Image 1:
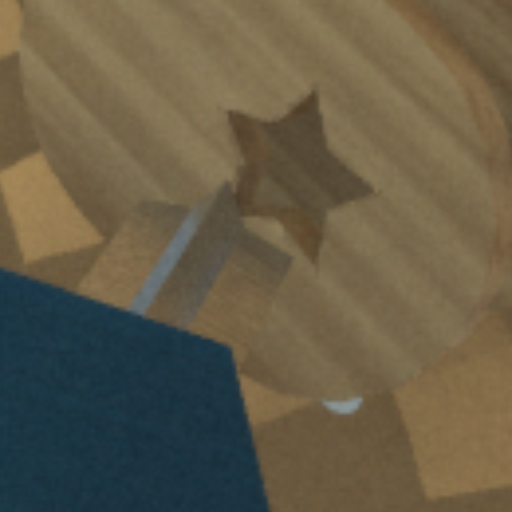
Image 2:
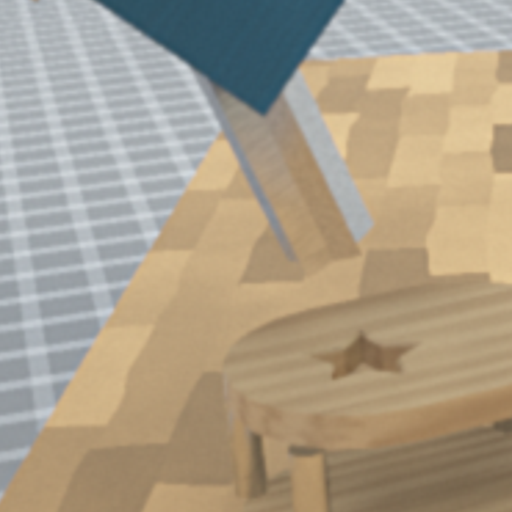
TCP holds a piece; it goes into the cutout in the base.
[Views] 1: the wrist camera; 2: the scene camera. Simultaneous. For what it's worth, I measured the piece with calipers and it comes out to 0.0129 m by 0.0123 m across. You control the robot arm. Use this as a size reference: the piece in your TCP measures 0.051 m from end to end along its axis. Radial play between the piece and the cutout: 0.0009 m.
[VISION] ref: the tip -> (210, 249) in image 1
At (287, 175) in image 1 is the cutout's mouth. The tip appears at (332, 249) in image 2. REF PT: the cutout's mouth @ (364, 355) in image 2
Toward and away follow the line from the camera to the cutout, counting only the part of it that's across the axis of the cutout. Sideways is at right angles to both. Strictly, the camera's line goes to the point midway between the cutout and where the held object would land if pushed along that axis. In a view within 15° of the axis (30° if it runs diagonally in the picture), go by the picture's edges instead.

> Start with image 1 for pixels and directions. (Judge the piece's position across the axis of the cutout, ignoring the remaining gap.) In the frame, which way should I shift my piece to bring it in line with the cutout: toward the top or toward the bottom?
top
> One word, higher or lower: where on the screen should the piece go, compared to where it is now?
higher
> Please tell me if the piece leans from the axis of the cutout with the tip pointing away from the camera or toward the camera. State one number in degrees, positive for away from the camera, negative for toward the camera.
8.3
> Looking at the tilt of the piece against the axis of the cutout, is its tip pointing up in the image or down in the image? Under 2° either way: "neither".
Up
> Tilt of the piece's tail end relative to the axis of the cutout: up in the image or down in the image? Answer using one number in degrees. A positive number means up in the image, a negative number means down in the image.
-18.6
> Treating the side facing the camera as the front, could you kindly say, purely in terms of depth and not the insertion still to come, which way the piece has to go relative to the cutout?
Toward the back
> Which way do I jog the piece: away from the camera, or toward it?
away
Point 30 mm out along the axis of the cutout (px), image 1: (78, 260)
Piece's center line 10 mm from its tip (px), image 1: (171, 315)
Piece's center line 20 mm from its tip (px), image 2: (271, 127)
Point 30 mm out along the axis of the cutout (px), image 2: (348, 152)
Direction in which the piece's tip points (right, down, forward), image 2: [0.39, 0.84, 0.39]
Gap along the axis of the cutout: 16.7 mm
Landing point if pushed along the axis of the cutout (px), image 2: (341, 361)
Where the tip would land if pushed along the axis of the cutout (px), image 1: (316, 202)
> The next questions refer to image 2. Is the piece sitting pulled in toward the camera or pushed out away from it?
Pulled in toward the camera, 1.3 mm.
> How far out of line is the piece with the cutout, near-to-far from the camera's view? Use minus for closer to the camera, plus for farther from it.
-1.3 mm
